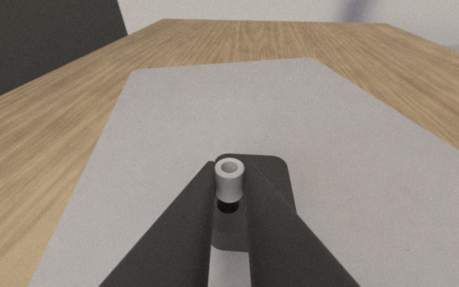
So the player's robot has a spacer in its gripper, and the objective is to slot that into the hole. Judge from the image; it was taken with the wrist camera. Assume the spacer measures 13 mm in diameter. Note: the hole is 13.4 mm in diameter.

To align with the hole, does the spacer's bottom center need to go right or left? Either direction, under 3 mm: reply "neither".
neither
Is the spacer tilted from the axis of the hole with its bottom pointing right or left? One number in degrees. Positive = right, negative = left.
0
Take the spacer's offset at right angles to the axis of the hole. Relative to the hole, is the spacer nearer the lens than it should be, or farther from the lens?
Nearer
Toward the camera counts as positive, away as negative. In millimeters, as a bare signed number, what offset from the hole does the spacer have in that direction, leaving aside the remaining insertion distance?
9.2
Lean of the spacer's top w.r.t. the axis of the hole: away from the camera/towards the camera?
away
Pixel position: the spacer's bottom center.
(229, 191)
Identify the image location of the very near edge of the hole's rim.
(228, 213)
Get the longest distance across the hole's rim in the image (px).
22
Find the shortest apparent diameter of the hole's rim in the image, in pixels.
20
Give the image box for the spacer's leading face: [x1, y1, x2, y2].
[215, 181, 243, 202]
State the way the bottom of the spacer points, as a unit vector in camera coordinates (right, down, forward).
[0.00, 0.81, 0.58]
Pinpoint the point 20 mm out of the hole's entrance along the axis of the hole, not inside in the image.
(227, 182)
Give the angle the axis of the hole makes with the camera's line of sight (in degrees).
32
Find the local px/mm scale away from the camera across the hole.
1.5
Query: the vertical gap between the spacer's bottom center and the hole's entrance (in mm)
25.6
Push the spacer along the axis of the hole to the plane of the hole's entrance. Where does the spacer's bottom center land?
(229, 218)
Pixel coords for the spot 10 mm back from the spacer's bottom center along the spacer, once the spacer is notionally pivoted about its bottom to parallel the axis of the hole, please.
(229, 178)
